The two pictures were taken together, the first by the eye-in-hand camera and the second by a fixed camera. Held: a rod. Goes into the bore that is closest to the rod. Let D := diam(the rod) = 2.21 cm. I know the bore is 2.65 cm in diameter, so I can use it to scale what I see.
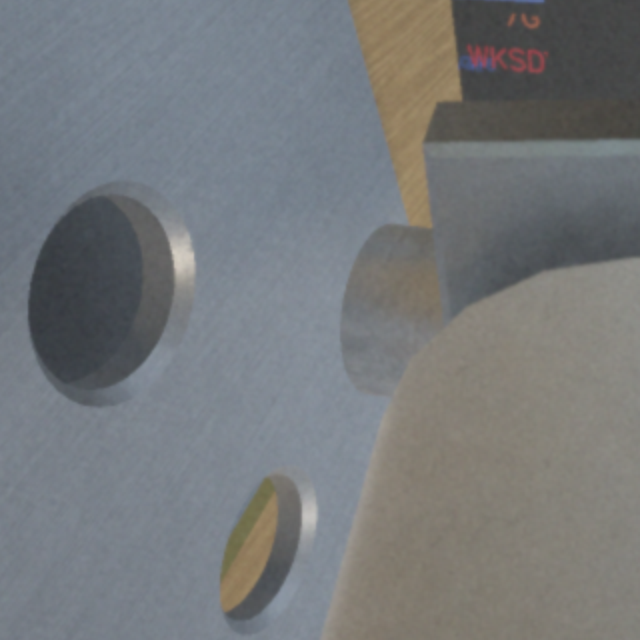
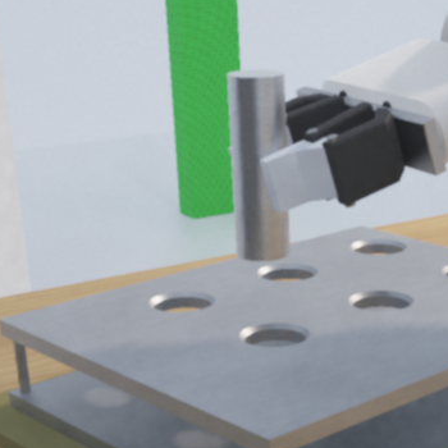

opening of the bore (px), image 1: (121, 294)
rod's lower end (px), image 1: (384, 308)
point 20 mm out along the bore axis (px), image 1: (252, 315)
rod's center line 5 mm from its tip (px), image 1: (419, 314)
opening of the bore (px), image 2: (275, 334)
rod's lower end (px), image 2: (263, 253)
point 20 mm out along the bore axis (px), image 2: (273, 289)
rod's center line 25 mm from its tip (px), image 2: (260, 193)
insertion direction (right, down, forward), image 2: [0.00, 0.91, 0.41]
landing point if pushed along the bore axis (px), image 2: (266, 337)
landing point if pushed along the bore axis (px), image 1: (141, 272)
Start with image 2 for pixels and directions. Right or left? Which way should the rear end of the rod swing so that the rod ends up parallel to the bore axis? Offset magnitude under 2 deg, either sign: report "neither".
neither
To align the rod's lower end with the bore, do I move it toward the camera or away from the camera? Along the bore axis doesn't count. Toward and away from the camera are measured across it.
away
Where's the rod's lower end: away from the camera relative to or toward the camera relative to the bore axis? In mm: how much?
toward, 2.9 mm
